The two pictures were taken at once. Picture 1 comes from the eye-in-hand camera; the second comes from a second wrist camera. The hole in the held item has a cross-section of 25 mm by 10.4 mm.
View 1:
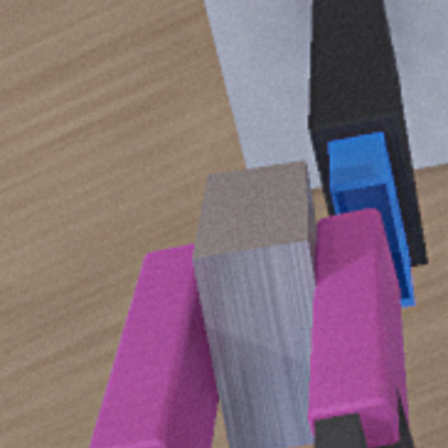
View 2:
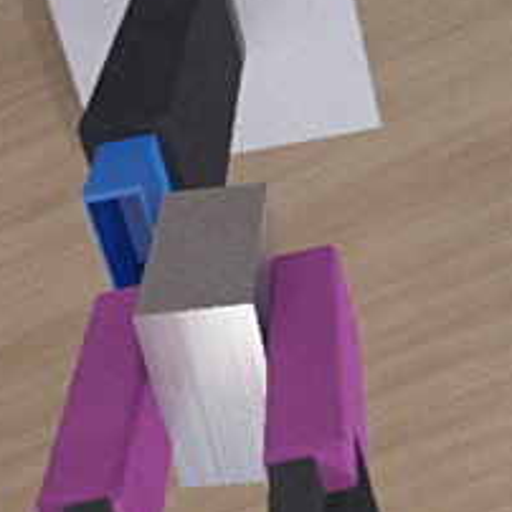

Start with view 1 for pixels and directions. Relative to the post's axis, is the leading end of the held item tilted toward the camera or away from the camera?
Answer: away
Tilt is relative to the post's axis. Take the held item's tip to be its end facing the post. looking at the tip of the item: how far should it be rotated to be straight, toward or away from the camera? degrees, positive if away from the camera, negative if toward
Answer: -4°
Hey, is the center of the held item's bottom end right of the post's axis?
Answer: no
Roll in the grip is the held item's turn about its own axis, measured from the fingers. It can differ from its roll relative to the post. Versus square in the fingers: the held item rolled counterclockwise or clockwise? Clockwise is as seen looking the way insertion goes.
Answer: clockwise
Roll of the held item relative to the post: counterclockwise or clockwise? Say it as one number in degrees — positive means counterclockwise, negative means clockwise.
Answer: -3
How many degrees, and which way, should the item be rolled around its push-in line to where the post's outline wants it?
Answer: 3° counterclockwise.
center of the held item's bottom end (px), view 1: (272, 254)
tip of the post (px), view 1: (373, 246)
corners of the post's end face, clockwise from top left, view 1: (329, 185), (387, 174), (415, 305), (359, 315)
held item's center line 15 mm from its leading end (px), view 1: (270, 308)
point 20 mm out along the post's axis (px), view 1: (379, 325)
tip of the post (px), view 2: (132, 256)
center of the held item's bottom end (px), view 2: (234, 268)
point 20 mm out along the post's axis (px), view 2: (108, 347)
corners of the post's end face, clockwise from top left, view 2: (80, 195), (140, 184), (181, 315), (124, 324)
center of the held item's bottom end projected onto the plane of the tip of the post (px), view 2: (235, 257)
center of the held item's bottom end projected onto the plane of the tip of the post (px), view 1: (273, 245)
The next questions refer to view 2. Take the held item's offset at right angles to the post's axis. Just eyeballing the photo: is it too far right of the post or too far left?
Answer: It's too far right.
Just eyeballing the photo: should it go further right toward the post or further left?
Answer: It should go further left.
